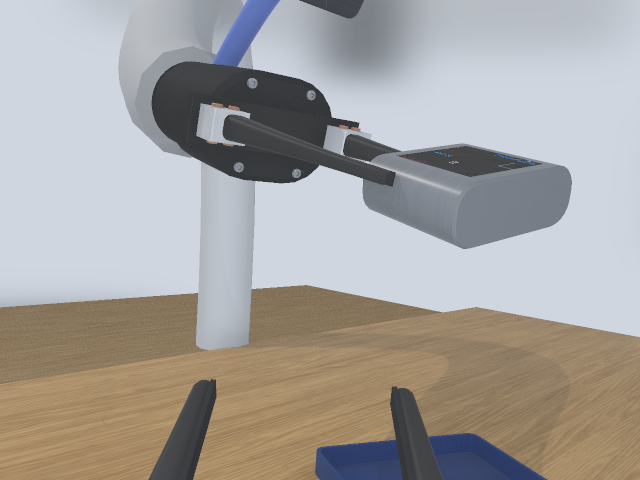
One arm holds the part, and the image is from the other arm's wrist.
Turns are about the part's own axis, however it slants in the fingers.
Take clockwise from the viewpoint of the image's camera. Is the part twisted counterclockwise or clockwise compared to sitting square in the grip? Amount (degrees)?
13° counterclockwise
